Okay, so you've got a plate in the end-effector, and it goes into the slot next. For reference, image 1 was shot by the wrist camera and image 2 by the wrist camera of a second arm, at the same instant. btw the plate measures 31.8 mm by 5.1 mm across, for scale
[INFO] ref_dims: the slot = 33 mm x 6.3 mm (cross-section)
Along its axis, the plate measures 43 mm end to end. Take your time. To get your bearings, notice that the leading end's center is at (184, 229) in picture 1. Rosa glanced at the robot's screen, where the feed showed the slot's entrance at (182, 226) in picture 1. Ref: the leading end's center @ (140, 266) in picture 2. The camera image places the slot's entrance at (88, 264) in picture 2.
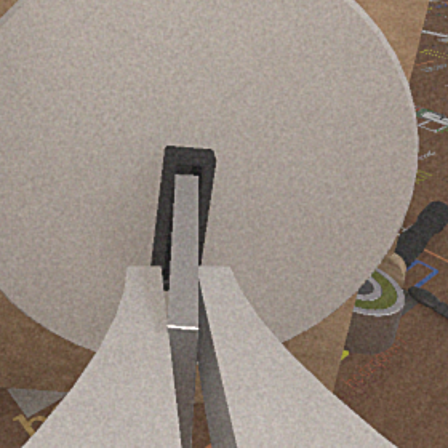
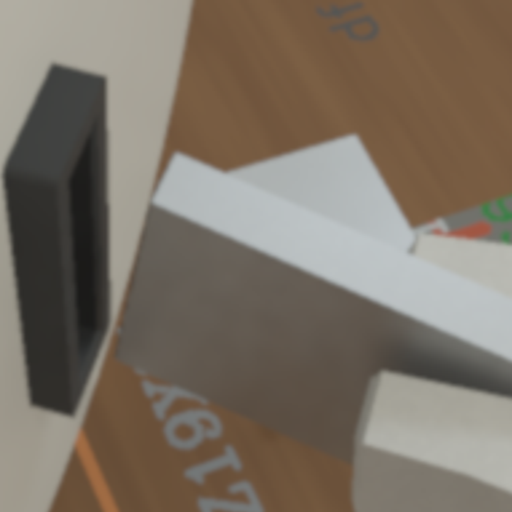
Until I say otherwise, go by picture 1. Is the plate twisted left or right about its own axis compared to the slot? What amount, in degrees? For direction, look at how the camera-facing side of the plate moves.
5° left
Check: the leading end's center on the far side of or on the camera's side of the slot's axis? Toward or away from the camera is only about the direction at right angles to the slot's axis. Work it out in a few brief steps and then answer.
Picture 1: leading end at (184, 229), slot at (182, 226)
Picture 2: leading end at (140, 266), slot at (88, 264)
Let g be the gap along the axis, d the offset away from picture 1's camera, and s the offset to the right in picture 1
s ≈ 0.5 mm
In picture 1 it looks 0.9 mm out along the axis: 0.53 g + 0.85 d = 0.9
In picture 2 it looks 4.6 mm out along the axis: 0.98 g + 0.19 d + 0.06 s = 4.6
Solving: g = 5.1 mm, d = -2.1 mm
Answer: Camera's side
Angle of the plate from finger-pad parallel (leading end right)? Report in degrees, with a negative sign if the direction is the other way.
6
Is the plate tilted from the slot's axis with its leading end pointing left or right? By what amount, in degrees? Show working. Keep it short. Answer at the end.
Leading end at (184, 229)
30 mm back along its center line: (181, 331)
If it were straight, that would be at (197, 316)
The difference has a component of 18.6 px left
At about 5.18 px/mm, that's 18.6 / 5.18 = 3.6 mm
Its tail end leans asin(3.6 / 30) = 7° that way, so its leading end points right
Answer: 7° right
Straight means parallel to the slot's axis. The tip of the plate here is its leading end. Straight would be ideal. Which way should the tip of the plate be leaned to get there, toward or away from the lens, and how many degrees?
Away from the lens, 7°
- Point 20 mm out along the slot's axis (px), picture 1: (189, 276)
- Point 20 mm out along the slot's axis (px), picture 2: (299, 321)
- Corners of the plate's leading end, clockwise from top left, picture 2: (174, 151), (133, 317), (113, 358), (149, 201)
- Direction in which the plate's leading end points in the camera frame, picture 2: [-0.91, -0.41, 0.06]
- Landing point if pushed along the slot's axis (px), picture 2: (87, 251)
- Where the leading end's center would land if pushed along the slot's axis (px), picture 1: (182, 218)
